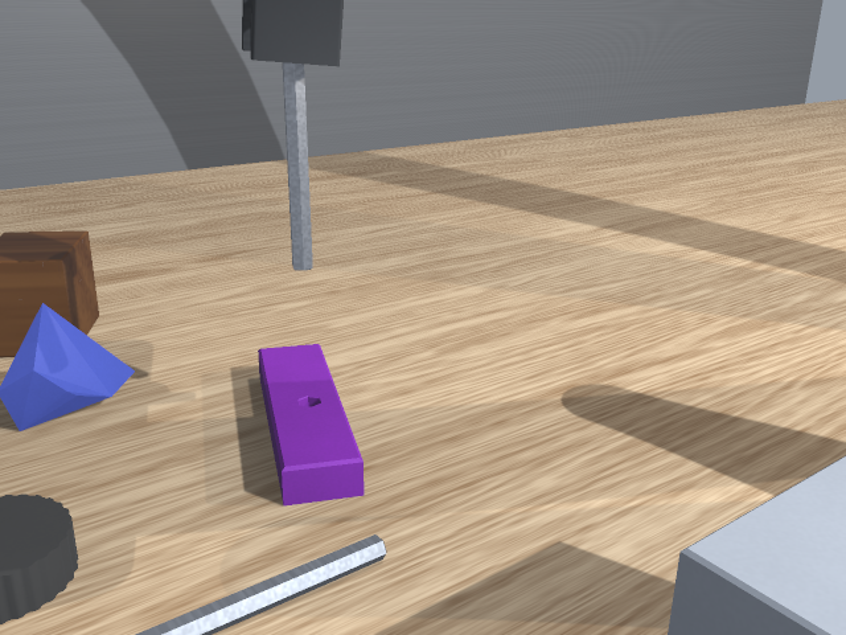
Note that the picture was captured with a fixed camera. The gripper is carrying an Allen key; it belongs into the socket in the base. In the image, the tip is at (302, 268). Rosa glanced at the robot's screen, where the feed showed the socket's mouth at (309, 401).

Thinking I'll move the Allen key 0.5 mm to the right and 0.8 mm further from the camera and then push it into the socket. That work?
Not yet. Tilt the Allen key's rear end 5° nearer to the camera, pivoting on its tip. Then make that move, and slide it straight in.
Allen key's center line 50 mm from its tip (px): (294, 82)
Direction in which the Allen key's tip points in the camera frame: [0.01, 0.96, 0.28]
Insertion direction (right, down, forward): [-0.01, 0.93, 0.36]
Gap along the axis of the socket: 41.6 mm
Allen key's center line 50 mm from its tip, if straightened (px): (295, 83)
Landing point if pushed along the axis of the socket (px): (307, 402)
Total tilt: 5°
